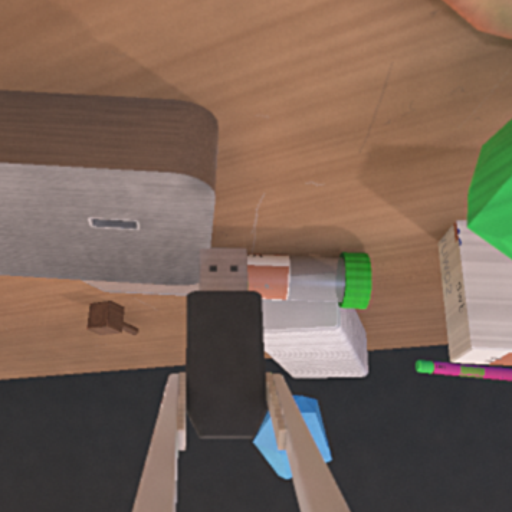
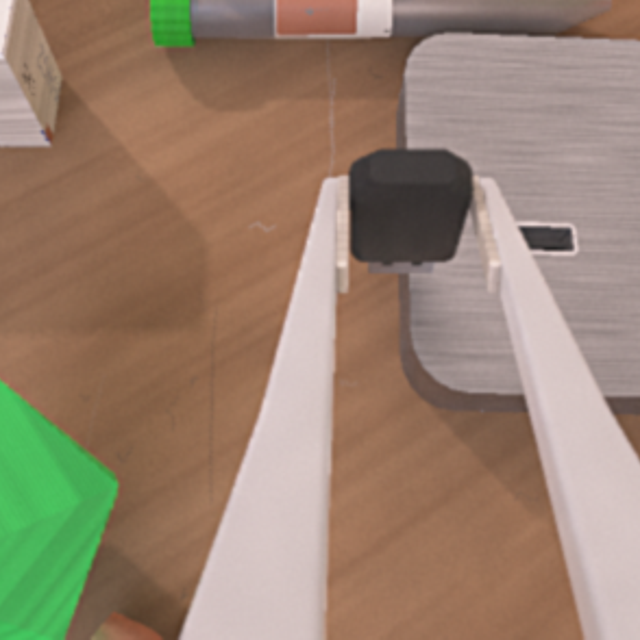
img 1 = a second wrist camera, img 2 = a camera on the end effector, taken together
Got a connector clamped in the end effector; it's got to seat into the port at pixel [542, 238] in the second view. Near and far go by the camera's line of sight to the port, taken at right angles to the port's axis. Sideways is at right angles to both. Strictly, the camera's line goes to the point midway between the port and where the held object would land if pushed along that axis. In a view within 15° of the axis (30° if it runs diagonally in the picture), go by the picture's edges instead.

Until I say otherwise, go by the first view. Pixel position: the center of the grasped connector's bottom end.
(222, 251)

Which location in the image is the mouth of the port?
(114, 223)

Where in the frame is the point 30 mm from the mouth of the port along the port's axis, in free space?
(101, 328)

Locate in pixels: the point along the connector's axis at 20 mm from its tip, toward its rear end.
(224, 326)

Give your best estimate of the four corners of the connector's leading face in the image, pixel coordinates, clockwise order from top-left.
(199, 247), (246, 247), (245, 254), (199, 254)

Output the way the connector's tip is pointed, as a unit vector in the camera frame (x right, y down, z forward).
[0.00, -0.92, 0.39]

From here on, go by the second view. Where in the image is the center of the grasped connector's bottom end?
(400, 261)

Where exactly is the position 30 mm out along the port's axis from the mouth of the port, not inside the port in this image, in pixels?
(581, 183)

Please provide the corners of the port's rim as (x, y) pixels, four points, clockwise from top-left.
(510, 225), (572, 226), (575, 252), (512, 250)

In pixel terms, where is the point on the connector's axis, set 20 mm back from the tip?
(405, 225)

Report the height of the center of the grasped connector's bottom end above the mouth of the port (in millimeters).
9.9

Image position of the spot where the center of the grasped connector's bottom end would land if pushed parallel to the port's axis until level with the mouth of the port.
(395, 276)

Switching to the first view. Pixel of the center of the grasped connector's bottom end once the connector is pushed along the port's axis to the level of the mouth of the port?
(224, 216)

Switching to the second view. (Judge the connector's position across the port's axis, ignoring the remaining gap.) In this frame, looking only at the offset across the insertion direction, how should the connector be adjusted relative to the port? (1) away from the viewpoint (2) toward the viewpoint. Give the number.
1

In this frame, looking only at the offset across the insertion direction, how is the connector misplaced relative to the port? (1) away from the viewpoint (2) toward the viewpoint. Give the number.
2

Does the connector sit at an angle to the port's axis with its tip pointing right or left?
right

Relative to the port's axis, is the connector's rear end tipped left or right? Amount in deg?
3° left

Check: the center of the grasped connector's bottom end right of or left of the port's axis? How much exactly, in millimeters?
21.5 mm left

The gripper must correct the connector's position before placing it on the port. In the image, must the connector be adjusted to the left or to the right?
To the right

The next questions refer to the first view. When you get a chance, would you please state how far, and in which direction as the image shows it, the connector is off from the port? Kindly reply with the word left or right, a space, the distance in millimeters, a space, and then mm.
right 29.3 mm

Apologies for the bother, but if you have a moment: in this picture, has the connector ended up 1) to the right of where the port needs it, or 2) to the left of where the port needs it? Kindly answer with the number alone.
1
